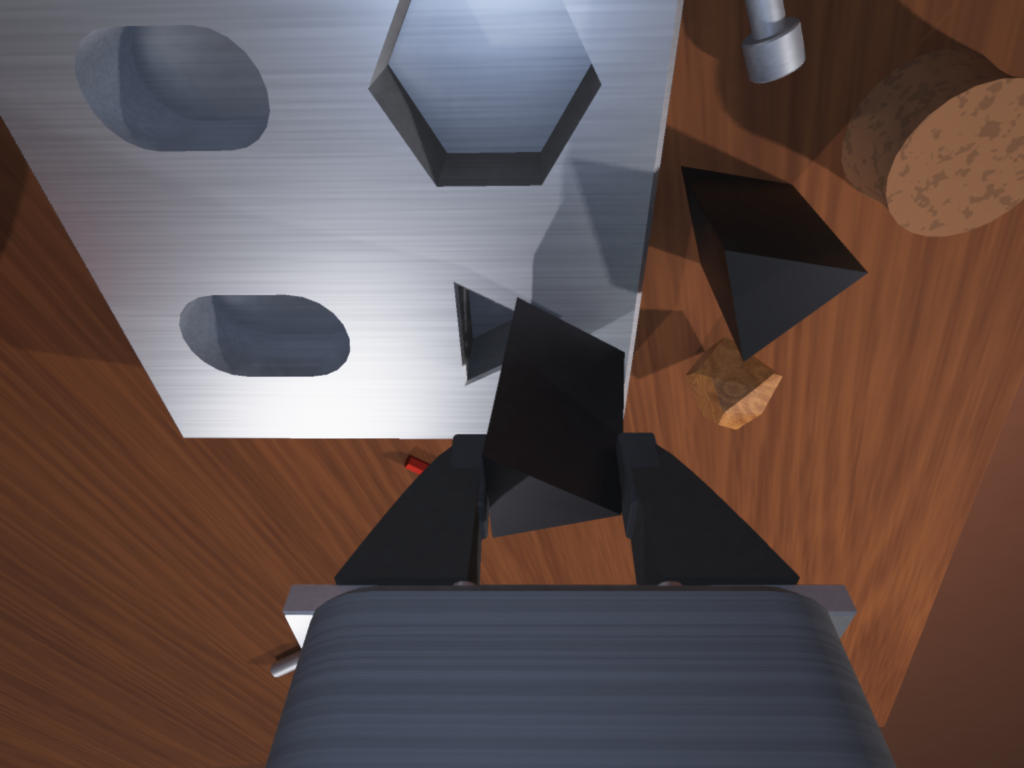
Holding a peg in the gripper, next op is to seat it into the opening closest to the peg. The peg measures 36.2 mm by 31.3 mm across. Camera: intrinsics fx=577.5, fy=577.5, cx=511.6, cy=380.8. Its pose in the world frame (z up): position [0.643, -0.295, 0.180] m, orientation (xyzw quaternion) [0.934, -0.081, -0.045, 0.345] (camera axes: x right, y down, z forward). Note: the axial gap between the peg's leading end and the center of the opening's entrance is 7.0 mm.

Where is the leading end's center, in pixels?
(553, 347)

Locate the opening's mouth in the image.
(496, 337)

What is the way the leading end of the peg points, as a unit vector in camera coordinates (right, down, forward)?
[0.14, -0.72, 0.67]

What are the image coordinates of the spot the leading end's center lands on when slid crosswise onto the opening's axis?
(495, 351)

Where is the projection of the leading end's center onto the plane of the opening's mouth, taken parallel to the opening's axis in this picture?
(553, 333)

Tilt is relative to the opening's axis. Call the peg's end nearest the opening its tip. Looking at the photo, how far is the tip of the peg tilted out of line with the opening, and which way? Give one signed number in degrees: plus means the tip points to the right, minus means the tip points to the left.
7°

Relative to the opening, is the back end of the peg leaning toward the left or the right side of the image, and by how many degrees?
Toward the left side, 7 degrees

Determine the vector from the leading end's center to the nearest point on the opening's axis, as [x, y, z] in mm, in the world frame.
[-17.5, 1.1, 0.0]

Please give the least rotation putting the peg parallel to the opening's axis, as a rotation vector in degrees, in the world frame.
[-5, 8, 0]

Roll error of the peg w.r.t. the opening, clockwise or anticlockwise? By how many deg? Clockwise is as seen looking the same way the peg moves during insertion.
0°

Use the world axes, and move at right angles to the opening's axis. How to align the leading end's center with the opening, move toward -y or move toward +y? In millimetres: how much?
1 mm +y

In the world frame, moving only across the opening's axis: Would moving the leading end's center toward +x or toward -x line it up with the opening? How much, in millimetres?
17 mm -x

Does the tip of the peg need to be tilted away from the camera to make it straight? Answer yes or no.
yes

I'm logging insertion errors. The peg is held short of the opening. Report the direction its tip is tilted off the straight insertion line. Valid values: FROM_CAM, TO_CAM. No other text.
TO_CAM

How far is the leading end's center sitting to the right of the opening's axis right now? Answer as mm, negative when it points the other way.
17

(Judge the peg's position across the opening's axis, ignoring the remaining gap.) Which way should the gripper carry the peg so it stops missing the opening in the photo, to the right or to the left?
It should carry it to the left.
